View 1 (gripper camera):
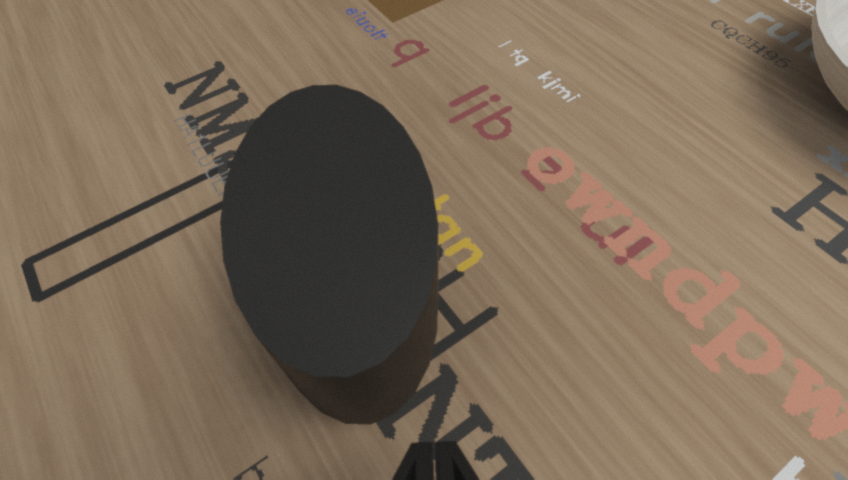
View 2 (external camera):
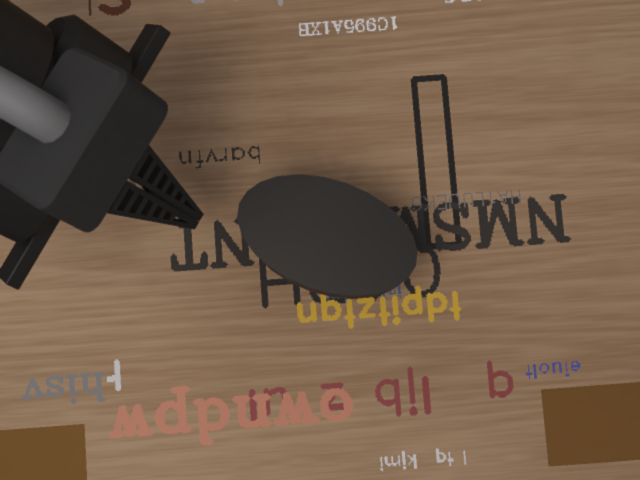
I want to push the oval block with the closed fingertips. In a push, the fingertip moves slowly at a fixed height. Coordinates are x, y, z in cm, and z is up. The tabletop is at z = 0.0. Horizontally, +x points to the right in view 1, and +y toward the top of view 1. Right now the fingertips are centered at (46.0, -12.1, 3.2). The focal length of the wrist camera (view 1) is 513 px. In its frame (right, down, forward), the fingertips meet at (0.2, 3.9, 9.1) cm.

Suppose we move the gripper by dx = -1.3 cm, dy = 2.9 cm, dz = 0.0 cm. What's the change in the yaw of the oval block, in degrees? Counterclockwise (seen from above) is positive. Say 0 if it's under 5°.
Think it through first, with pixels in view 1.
The push goes from (434, 462) to (371, 313).
In view 1, it goes mostly up.
The center of mass is at (341, 247). Projected to the push's height, it's at (332, 218).
The push's line passes through the center of mass.
Pushing up, through the center of mass, slides it with almost no turn.
Answer: 0
